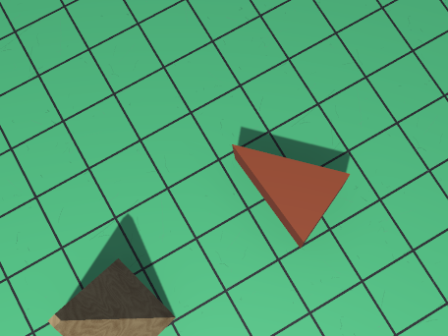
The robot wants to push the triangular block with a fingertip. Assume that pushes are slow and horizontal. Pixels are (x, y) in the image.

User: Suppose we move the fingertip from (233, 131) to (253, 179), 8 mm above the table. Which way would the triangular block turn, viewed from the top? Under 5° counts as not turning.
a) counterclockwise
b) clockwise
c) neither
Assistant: a
